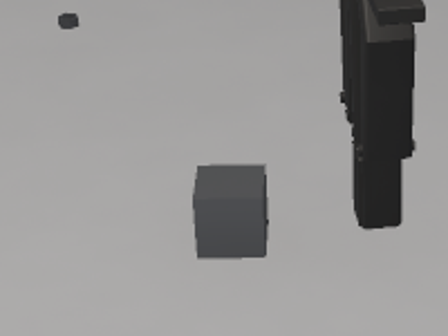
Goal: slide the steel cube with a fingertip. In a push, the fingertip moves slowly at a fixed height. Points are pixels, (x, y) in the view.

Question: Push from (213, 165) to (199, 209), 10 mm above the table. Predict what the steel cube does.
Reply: It slides, and turns counterclockwise by about 35° (seen from above).
